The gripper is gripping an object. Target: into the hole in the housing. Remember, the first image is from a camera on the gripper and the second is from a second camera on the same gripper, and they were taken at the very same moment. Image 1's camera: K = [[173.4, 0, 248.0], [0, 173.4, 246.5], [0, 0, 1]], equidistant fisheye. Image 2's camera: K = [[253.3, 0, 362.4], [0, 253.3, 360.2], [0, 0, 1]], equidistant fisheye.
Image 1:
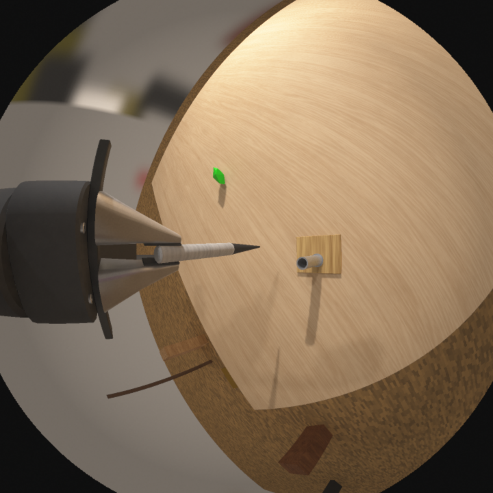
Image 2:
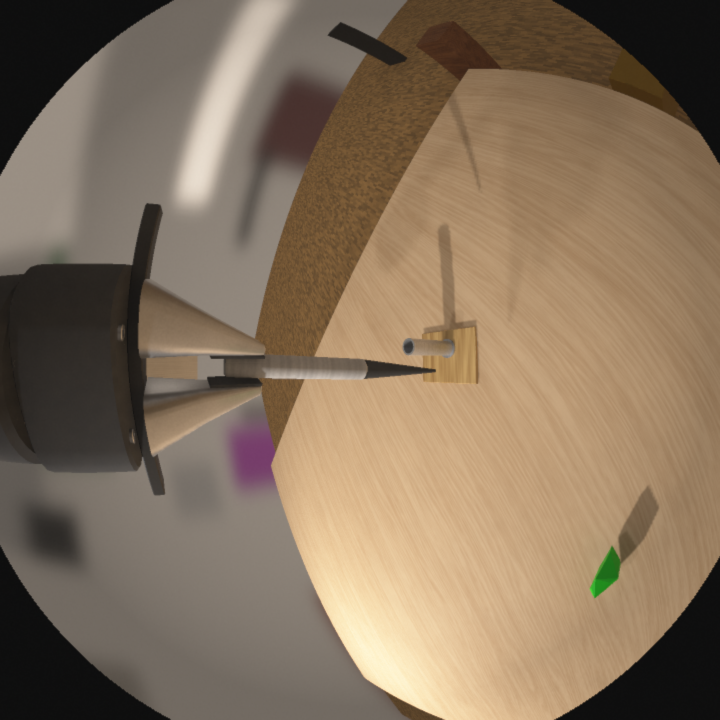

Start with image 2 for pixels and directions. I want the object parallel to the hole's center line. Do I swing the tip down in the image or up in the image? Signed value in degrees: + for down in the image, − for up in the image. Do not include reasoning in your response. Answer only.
-3

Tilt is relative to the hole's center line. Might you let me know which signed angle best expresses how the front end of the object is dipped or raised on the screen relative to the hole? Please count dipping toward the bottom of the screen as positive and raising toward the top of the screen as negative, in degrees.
+3°

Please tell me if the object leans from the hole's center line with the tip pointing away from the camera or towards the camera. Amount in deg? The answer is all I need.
Towards, 7 degrees

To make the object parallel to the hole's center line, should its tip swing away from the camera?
Yes

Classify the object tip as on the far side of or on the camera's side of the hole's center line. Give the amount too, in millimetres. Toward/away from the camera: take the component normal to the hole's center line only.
Camera's side, 41 mm

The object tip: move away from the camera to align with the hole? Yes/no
Yes

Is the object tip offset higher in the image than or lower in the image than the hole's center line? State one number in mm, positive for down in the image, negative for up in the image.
16

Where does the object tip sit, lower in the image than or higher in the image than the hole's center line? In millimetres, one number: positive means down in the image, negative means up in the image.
16
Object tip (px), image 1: [259, 246]
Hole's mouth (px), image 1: [302, 263]
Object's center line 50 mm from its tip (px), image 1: [229, 249]
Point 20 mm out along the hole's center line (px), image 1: [293, 264]
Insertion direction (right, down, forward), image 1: [0.65, 0.01, 0.76]
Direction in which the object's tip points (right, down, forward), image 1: [0.55, -0.04, 0.84]
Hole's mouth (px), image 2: [408, 346]
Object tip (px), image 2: [435, 370]
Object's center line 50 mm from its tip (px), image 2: [360, 369]
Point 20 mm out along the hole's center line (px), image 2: [388, 345]
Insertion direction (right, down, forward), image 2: [0.82, -0.01, 0.57]
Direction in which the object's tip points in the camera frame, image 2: [0.89, 0.04, 0.46]
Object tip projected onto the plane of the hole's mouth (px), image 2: [452, 369]
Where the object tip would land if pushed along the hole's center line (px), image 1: [268, 246]
